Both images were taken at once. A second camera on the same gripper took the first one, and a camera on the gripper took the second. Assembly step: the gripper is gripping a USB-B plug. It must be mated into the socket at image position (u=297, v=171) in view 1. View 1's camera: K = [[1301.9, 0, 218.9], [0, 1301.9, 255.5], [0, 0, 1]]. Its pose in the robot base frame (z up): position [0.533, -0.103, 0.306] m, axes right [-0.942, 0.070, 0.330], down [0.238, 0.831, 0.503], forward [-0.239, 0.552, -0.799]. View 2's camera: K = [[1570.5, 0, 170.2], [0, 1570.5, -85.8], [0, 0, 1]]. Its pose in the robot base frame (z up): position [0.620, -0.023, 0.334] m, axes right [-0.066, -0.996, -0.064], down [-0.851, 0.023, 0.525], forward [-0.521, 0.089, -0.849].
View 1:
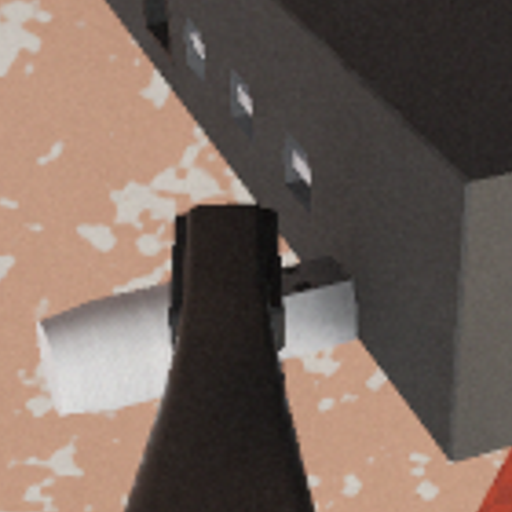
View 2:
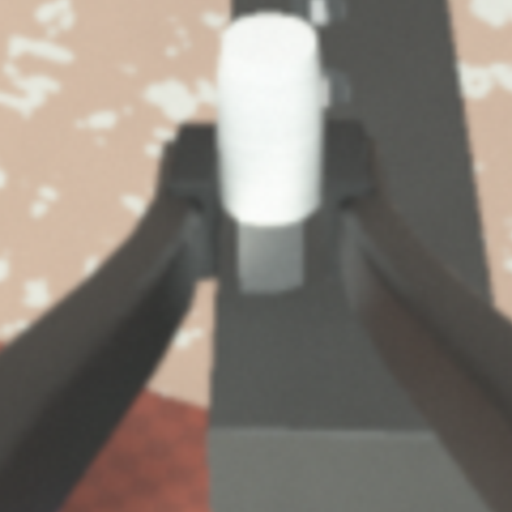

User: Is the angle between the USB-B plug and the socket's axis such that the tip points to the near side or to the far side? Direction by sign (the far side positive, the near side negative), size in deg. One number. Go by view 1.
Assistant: 1
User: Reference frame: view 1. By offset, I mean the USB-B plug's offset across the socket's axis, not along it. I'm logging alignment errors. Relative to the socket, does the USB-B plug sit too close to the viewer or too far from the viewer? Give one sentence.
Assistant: It sits too close to the viewer.
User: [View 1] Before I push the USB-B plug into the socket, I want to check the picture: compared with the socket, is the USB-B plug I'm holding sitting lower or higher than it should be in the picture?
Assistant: lower
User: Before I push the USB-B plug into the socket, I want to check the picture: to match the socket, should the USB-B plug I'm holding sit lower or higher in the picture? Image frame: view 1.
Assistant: higher
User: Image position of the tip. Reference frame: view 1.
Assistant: (343, 294)
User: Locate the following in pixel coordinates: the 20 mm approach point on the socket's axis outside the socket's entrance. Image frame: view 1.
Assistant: (138, 206)
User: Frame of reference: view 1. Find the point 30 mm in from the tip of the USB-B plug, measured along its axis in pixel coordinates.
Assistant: (86, 358)
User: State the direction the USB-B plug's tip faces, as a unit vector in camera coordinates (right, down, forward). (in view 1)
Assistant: [0.94, -0.22, 0.26]
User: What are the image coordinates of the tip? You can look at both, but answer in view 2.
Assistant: (271, 268)
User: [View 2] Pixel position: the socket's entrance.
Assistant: (322, 182)
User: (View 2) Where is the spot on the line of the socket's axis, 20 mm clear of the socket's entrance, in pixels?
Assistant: (324, 57)
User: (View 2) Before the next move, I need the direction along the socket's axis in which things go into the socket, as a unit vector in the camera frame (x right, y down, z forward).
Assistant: [0.04, 0.85, 0.52]
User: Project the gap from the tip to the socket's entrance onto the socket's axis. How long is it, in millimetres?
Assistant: 1.6 mm
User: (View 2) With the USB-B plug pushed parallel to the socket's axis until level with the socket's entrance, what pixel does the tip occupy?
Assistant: (271, 278)
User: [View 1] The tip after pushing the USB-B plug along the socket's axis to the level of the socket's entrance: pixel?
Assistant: (356, 290)
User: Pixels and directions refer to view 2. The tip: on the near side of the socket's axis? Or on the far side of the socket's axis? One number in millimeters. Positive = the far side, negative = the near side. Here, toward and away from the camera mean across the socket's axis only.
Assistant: -17.4
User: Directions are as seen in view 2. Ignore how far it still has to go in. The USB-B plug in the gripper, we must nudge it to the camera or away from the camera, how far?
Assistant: Away from the camera, 17.4 mm.
